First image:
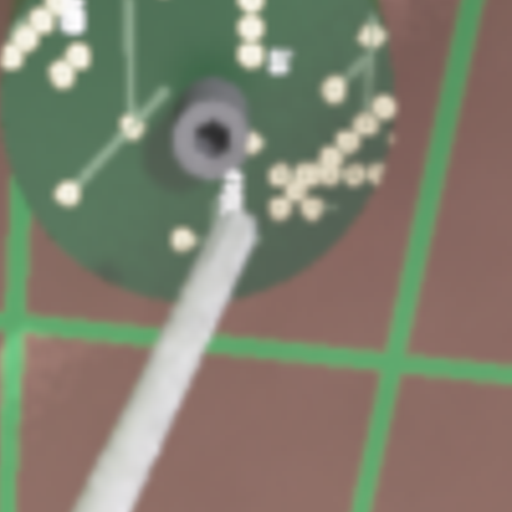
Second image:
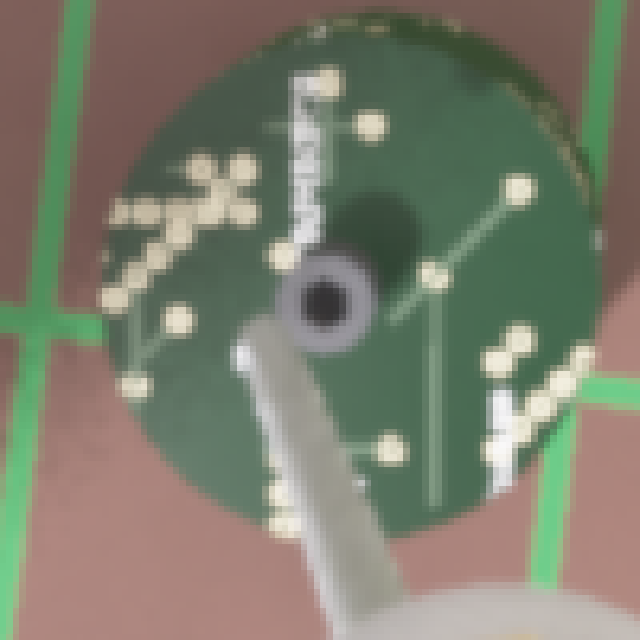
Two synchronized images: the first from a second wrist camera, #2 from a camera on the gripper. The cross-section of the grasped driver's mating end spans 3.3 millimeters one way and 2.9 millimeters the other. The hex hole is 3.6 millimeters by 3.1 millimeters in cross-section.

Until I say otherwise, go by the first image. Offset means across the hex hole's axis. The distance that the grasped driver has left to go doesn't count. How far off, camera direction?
1.1 mm too far from the camera.
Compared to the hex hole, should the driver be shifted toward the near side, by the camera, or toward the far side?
Toward the near side, 1.1 mm.
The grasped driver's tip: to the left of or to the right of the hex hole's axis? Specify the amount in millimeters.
Right, 1.9 mm
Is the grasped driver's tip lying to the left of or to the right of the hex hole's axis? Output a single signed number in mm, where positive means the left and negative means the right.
-1.9
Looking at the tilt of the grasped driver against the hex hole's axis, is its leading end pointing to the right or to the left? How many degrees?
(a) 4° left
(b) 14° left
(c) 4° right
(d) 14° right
d
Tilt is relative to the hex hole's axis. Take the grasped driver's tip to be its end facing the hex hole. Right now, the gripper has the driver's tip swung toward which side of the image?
Right
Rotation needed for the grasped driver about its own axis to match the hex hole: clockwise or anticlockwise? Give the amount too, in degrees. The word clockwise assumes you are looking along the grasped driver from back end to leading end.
Unclear from this view: somewhere between 24° clockwise and 7° anticlockwise. I'd look again from closer, or from another side.
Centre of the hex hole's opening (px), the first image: (211, 140)
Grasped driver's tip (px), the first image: (236, 226)
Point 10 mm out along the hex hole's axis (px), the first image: (213, 191)
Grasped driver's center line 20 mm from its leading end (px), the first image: (180, 346)
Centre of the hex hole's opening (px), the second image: (324, 304)
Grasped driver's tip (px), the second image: (264, 339)
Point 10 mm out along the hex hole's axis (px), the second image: (305, 338)
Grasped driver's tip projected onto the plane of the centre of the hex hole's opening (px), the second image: (296, 289)
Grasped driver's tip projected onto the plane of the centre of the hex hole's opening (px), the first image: (233, 151)
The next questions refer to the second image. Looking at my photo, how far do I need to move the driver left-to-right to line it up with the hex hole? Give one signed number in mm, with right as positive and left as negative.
+1.9 mm
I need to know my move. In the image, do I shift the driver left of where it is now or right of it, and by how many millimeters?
Right of it, 1.9 mm
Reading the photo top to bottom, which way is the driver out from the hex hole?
Toward the top
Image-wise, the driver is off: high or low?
High
